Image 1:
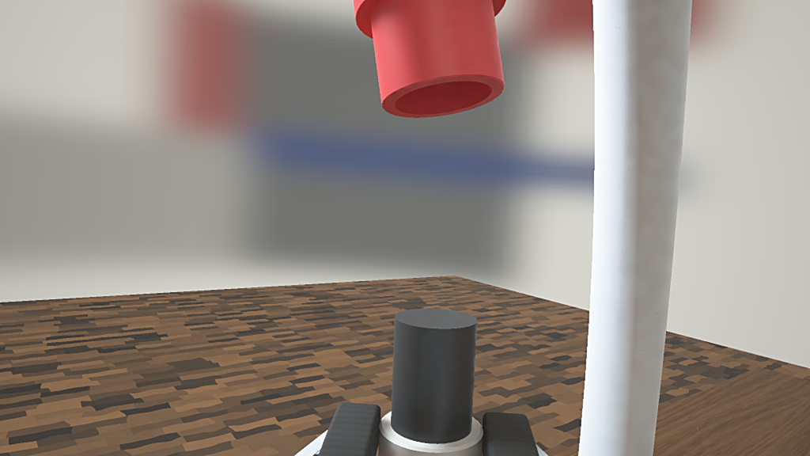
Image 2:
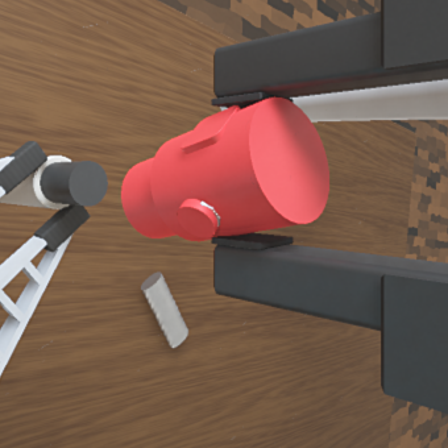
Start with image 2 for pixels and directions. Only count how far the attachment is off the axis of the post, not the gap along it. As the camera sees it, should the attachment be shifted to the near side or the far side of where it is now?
the far side

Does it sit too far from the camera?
No.

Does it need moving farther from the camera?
Yes.

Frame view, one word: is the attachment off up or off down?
down

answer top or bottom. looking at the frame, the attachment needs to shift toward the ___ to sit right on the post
top

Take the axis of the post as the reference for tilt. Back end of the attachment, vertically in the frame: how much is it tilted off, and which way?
13°, up

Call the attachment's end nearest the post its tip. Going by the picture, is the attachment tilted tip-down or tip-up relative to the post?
tip-down
